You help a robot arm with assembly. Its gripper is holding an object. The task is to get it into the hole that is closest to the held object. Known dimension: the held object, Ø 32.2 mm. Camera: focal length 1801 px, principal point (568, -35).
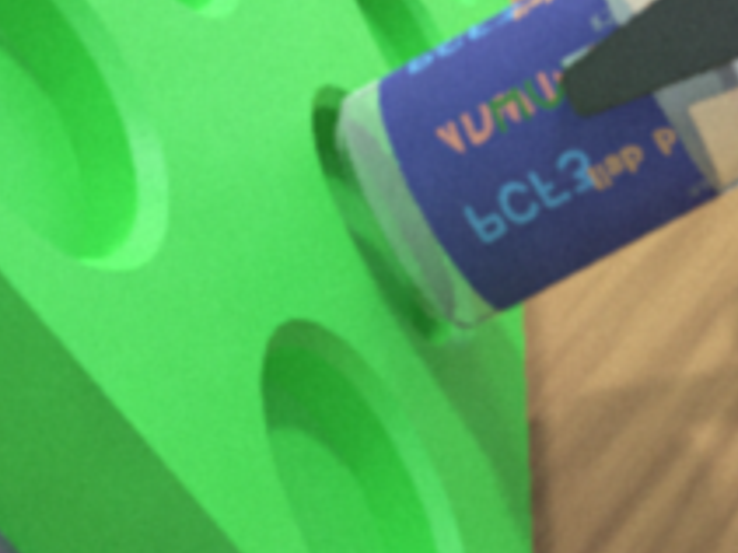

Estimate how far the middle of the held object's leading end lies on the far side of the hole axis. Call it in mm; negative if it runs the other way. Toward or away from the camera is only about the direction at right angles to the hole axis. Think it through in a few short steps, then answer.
Leading end at (397, 219), hole at (395, 215)
Gap along the axis ≈ 1.6 mm
Pushed straight in, it lands at (386, 225)
Its miss has a component of 12.1 px to the near side
Scale that way ≈ 2.51 px/mm
Offset = 12.1 / 2.51 = 4.8 mm
Answer: -4.8
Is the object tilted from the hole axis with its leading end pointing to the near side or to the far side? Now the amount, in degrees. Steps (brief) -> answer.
If it were straight, the object would be seen about 72° from end-on
It's seen about 76° from end-on
Its back end leans 76 - 72 = 4° to the far side, so its leading end points to the near side
Answer: 4° to the near side
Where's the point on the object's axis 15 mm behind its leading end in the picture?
(503, 161)
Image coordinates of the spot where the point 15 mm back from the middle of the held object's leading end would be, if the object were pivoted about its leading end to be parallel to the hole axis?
(501, 161)
